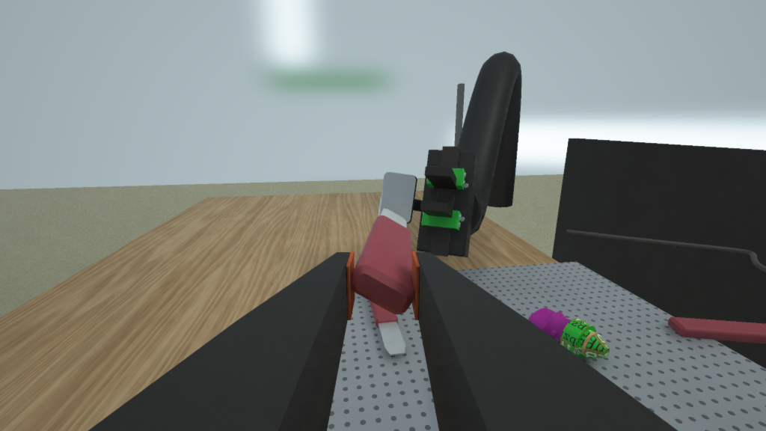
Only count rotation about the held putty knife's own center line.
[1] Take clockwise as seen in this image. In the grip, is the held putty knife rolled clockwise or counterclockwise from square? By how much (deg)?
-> 29.6° clockwise
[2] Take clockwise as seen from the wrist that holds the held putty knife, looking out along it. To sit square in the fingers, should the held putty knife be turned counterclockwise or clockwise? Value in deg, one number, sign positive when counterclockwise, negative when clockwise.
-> 29.6
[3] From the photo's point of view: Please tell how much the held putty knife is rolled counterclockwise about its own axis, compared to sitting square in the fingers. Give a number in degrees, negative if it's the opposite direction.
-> -29.6
